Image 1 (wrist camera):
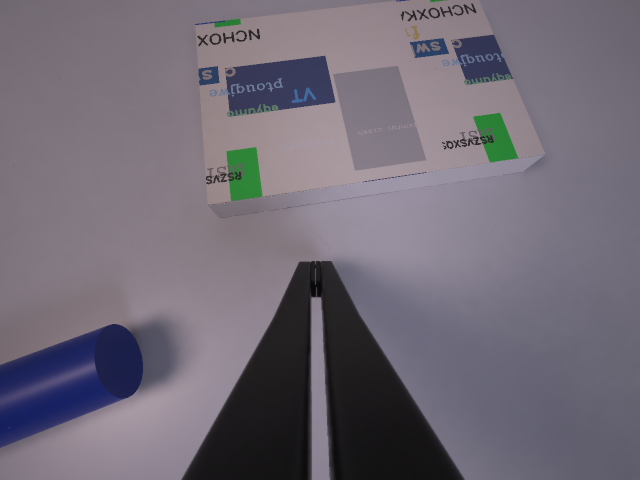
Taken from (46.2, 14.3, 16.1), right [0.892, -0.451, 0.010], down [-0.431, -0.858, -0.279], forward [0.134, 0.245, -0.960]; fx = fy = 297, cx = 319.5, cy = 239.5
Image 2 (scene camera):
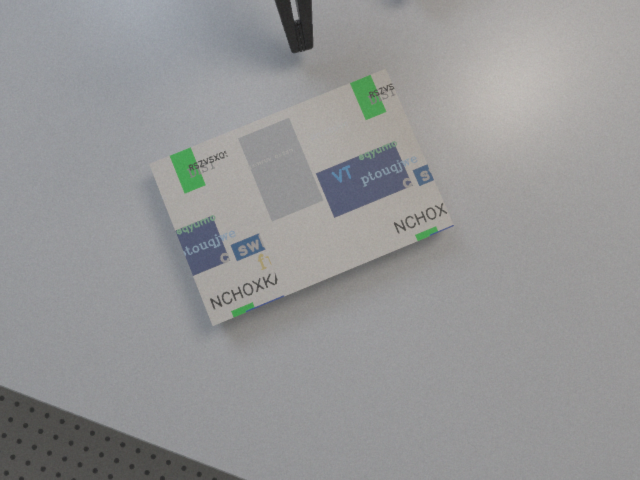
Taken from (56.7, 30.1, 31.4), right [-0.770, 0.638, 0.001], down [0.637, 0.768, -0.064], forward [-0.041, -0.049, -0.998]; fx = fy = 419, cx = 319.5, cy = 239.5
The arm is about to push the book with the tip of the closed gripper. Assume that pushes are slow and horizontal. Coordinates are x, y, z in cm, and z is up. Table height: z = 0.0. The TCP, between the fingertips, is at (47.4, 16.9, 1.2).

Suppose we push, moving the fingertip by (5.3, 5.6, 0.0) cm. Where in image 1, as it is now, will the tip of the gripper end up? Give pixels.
(354, 142)

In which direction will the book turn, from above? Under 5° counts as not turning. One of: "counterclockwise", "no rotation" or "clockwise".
no rotation

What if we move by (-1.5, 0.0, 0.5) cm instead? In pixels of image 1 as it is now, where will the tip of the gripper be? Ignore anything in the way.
(287, 280)
